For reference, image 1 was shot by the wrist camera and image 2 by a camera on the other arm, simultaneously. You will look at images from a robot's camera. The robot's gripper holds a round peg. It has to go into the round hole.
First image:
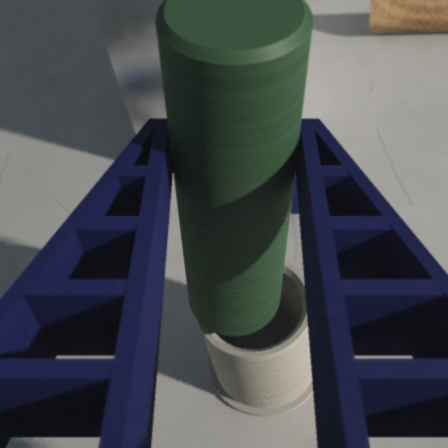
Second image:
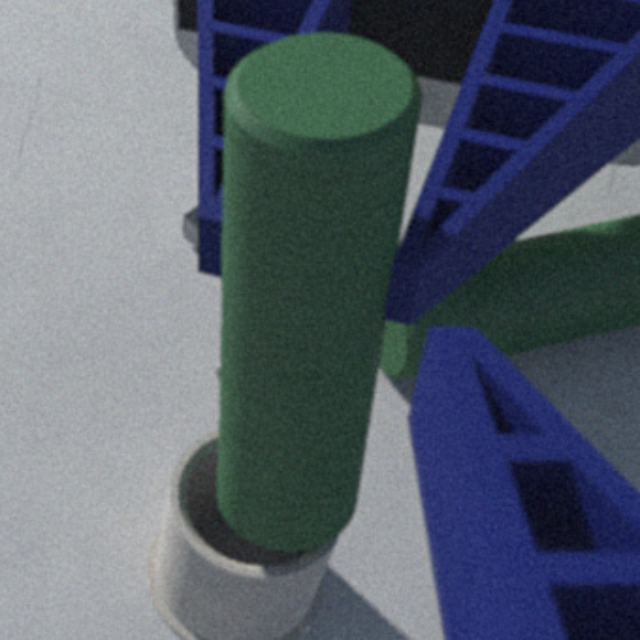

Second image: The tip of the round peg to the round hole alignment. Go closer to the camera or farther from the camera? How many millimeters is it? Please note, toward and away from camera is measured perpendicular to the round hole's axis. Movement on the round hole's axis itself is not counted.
1 mm farther

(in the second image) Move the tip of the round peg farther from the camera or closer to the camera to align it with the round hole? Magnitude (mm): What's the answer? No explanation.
1 mm farther

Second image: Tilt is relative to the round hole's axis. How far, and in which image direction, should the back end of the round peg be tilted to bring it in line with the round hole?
8° to the right

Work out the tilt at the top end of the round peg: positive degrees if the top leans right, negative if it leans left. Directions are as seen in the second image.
-8°

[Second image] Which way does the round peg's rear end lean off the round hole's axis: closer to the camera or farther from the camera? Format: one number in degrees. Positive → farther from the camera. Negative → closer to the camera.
5

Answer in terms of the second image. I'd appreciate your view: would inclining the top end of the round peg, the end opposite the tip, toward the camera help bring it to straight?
Yes
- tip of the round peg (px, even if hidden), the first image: [234, 295]
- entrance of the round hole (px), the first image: [254, 302]
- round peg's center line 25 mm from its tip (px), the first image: [234, 245]
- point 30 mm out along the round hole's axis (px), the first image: [240, 236]
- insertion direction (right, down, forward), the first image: [0.14, 0.71, 0.69]
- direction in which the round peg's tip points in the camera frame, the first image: [0.00, 0.67, 0.74]
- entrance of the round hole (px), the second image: [258, 497]
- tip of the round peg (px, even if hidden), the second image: [286, 498]
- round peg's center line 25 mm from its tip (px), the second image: [294, 412]
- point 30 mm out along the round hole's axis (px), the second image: [283, 411]
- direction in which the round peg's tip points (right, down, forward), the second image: [0.05, 0.62, 0.78]
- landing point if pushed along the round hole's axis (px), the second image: [283, 508]
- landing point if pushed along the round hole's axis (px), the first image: [236, 303]

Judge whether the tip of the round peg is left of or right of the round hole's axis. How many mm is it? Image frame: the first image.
5 mm left

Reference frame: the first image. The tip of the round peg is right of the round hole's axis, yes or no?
no
